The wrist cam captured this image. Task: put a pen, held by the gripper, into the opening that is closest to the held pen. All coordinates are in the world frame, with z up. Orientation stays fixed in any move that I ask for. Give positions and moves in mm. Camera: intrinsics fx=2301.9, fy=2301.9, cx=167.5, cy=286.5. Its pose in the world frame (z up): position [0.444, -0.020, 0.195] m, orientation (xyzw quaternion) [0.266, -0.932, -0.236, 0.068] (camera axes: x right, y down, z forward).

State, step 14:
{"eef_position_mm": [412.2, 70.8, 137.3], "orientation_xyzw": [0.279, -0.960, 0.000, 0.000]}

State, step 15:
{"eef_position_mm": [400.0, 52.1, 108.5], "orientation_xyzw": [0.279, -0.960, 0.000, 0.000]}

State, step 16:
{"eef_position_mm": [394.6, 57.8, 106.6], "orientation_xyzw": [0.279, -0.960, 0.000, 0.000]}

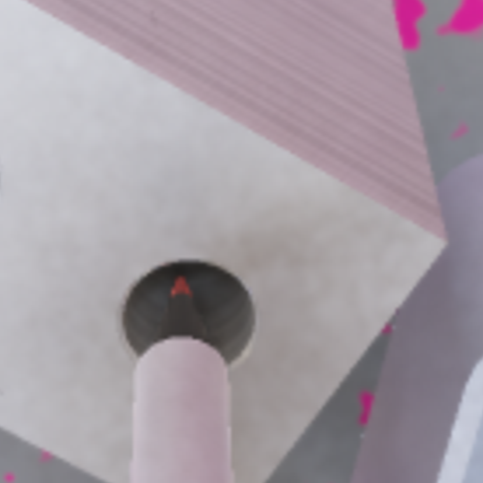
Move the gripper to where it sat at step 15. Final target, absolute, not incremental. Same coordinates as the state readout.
[400.0, 52.1, 108.5]

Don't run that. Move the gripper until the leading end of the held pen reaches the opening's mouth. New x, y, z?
[391.6, 61.4, 105.4]

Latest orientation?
[0.279, -0.960, 0.000, 0.000]

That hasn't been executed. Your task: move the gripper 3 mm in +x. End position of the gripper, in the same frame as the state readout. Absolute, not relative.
[397.6, 57.8, 106.6]
